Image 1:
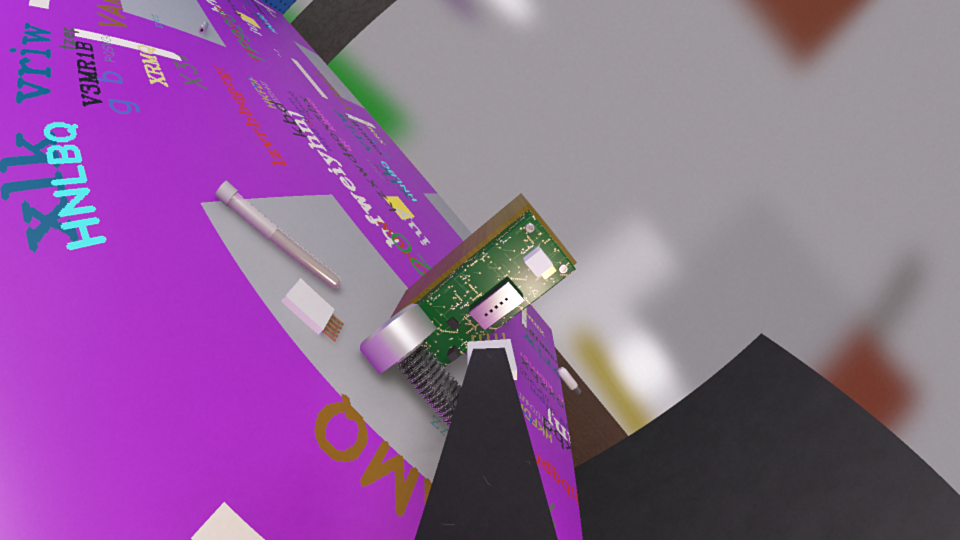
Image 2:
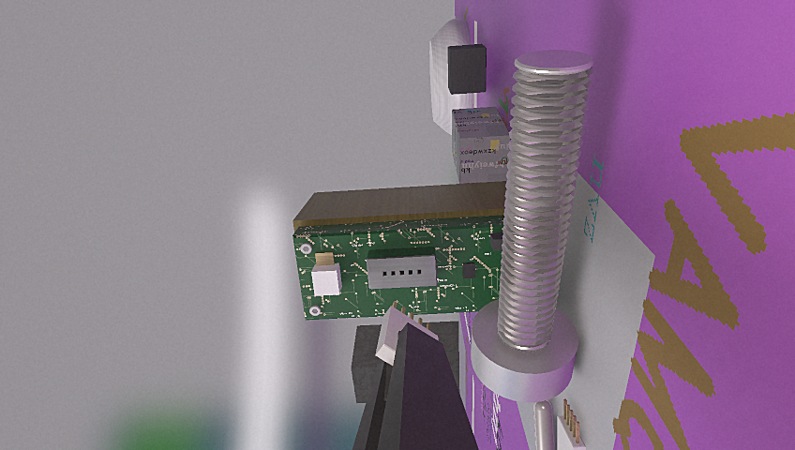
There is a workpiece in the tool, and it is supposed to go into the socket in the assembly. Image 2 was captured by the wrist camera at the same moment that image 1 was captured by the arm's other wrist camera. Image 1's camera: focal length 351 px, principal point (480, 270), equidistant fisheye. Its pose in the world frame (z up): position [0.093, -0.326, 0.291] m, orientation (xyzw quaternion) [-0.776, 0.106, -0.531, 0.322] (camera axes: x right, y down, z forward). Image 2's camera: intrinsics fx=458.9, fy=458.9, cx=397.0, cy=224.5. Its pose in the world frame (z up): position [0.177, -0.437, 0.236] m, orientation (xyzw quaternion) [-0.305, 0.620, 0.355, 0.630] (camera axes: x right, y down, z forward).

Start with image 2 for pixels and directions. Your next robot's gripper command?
Swing the workpiece's rear end 2.5° to the right and 2.5° further from the camera, pivoting on its leading end. Roll it 37.8° anticlockwise, as seen from its rear end. Move the workpiece 3.8 mm to the left and 2.0 mm nearer to the camera. Then push it straight in.
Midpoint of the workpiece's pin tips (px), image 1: (487, 335)
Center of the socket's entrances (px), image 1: (496, 307)
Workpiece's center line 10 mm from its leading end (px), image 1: (489, 346)
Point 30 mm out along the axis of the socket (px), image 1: (497, 334)
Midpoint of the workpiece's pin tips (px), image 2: (411, 313)
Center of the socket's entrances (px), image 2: (402, 272)
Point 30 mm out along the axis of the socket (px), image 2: (400, 309)
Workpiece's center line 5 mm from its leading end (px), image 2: (411, 320)
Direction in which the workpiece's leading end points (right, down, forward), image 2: [0.07, -0.28, 0.96]
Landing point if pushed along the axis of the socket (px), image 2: (411, 277)
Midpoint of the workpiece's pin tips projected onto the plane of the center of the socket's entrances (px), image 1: (488, 308)
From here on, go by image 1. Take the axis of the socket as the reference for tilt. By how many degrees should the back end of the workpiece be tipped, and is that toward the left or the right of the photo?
3.5°, toward the left.
